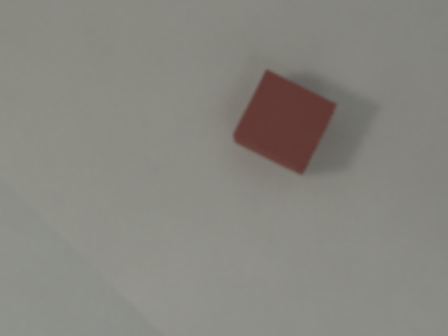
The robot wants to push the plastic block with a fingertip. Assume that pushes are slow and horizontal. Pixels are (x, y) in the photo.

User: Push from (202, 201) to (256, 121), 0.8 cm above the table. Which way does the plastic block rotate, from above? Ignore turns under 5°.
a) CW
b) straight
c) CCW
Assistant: a
